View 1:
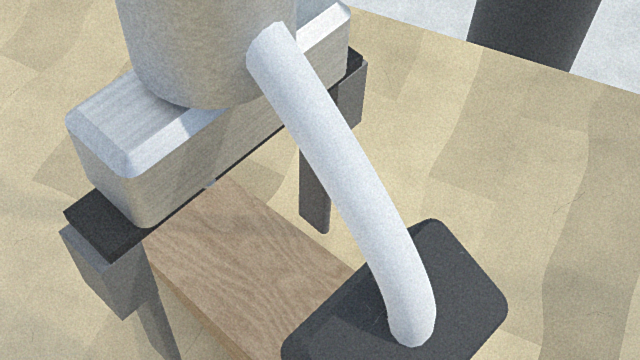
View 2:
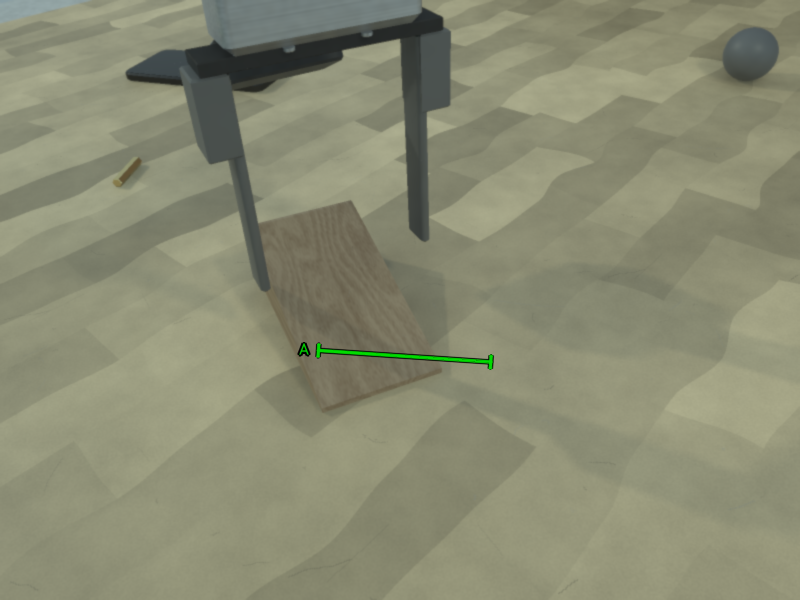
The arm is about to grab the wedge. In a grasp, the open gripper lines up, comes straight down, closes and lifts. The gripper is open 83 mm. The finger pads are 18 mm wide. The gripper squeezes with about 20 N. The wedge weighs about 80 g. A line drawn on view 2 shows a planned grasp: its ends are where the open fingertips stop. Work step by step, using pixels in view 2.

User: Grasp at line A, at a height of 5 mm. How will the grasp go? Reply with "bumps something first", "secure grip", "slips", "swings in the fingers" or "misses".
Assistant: Open fingertips: [318, 350] and [490, 362]
Way in: a finger hits the wedge at [313, 325].
Answer: bumps something first
